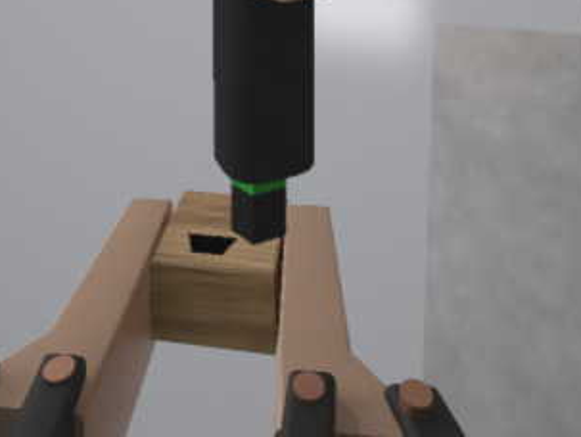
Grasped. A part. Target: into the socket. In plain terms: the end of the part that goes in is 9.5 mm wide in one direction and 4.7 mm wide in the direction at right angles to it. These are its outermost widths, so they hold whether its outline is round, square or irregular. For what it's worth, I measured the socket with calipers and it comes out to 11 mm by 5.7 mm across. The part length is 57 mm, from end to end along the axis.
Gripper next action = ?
Turn the part 33° clockwise, as seen from its rear end. Shift the part 9.8 mm left and 29.0 mm away from the camera. Then push it straight in.
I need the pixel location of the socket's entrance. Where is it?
(209,244)
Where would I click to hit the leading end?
(264,232)
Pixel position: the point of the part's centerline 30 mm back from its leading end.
(263,44)
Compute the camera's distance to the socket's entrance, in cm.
14.5 cm
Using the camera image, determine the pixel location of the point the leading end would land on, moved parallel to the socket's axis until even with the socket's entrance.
(266,365)
